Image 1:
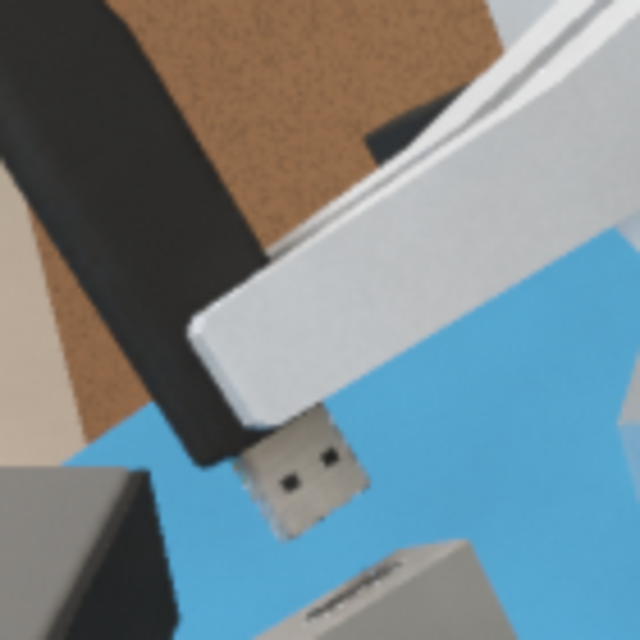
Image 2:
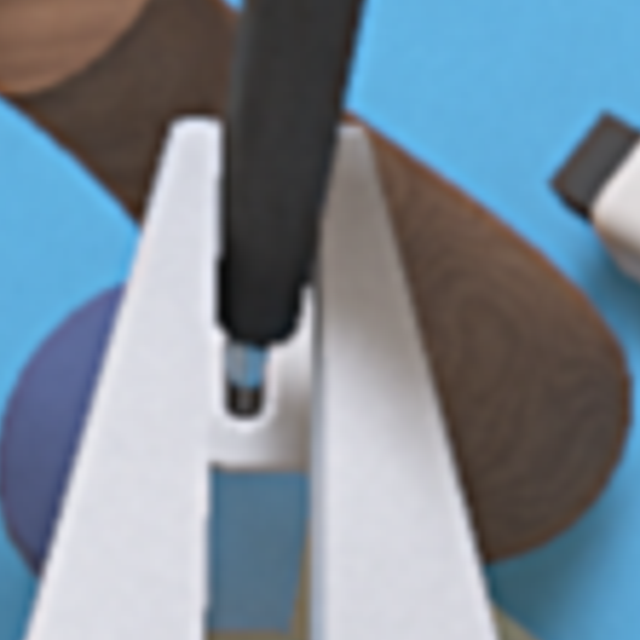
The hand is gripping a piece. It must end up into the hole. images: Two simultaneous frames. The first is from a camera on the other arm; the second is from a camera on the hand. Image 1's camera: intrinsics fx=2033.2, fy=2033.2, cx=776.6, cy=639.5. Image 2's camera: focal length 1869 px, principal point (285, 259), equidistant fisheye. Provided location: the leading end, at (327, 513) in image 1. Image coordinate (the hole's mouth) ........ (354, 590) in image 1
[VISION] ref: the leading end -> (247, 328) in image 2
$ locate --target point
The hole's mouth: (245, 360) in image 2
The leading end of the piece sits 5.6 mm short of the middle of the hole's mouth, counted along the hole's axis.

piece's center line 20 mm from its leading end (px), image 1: (169, 259)
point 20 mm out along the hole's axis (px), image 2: (259, 184)
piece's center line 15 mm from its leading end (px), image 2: (271, 177)
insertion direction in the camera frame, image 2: [-0.06, 0.52, 0.85]
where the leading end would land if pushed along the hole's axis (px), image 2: (244, 372)
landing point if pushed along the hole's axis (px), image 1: (364, 584)
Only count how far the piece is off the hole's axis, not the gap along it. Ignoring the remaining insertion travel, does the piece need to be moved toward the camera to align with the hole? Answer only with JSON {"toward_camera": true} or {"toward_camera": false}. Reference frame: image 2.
{"toward_camera": false}
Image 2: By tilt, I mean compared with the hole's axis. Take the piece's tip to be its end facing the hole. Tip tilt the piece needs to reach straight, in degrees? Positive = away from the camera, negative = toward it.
+4°
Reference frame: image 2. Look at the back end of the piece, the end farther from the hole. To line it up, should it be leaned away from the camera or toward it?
Toward it
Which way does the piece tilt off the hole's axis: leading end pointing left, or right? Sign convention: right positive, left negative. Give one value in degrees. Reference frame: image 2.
-2
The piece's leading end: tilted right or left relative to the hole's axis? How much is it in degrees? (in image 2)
2° left
